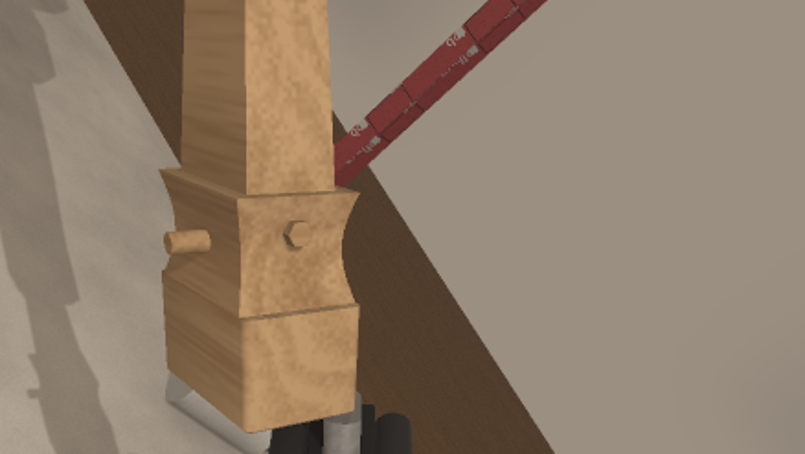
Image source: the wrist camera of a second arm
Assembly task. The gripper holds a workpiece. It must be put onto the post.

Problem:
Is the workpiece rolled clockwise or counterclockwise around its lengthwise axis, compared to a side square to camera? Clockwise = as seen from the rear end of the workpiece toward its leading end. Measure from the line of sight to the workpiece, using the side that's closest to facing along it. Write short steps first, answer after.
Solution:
Across its leading end, its midline runs from (202, 399) to (308, 380)
Square to the camera, that would run from (197, 389) to (315, 389)
So it's rolled about 27° counterclockwise
Final answer: counterclockwise
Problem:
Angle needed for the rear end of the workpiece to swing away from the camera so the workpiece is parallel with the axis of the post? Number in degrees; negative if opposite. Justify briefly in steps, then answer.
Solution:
If it were straight, the workpiece would be seen about 72° from end-on
It's seen about 68° from end-on
Its rear end leans 72 - 68 = 4° toward the camera, so its leading end points away from the camera
Final answer: +4
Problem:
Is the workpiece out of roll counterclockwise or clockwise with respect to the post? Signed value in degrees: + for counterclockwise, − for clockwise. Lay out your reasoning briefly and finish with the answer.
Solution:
Across its leading end, its midline runs from (202, 399) to (308, 380)
Matched to the post, that would run from (197, 386) to (315, 391)
So it's rolled about 33° counterclockwise
Final answer: +33
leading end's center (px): (257, 389)
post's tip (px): (343, 405)
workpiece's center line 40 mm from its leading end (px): (253, 38)
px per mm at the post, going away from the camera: 2.6
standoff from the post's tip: 1.7 mm
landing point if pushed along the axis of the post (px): (257, 402)
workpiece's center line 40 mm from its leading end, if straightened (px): (255, 38)
